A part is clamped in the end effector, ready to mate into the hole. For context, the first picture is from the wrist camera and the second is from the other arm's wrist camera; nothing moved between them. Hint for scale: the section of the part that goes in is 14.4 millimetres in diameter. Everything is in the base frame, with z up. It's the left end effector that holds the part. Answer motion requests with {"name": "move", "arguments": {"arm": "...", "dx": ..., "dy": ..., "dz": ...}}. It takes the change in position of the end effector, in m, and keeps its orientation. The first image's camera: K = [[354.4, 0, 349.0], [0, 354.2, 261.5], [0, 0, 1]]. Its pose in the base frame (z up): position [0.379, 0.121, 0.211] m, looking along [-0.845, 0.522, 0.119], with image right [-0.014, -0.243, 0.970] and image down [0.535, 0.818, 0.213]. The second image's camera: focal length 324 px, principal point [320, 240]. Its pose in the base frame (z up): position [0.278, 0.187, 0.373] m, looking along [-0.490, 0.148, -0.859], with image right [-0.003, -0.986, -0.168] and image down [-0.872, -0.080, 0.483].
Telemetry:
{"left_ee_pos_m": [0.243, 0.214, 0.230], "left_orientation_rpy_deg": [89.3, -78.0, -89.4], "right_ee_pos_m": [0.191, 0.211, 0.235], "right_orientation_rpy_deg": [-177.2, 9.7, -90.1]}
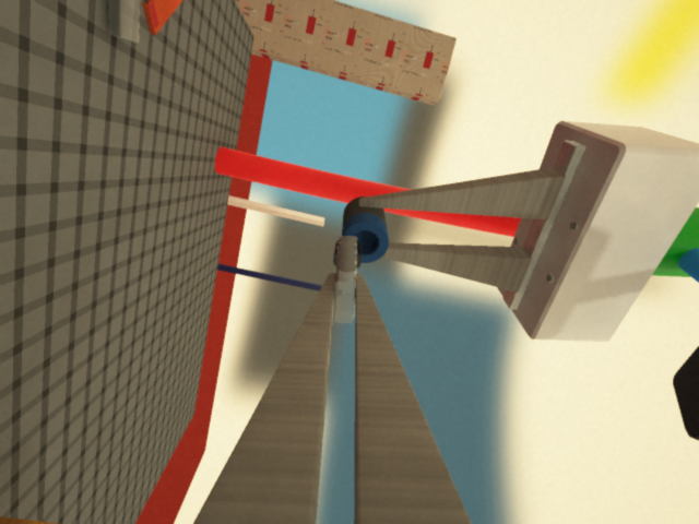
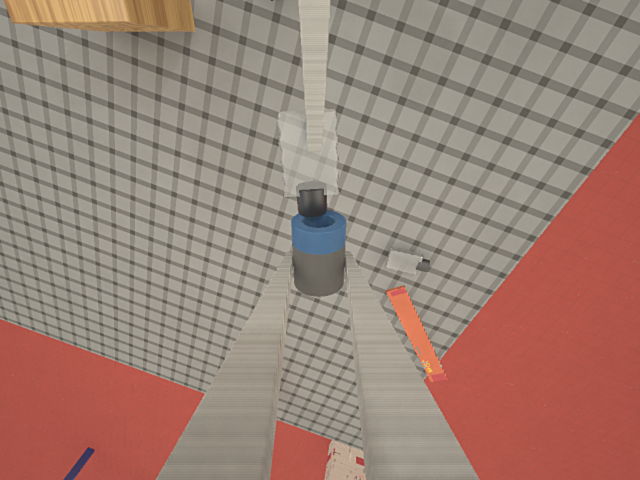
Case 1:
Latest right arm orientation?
[-177.2, 9.7, -90.1]
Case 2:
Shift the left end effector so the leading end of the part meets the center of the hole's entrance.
{"name": "move", "arguments": {"arm": "left", "dx": 0.000, "dy": -0.004, "dz": 0.008}}
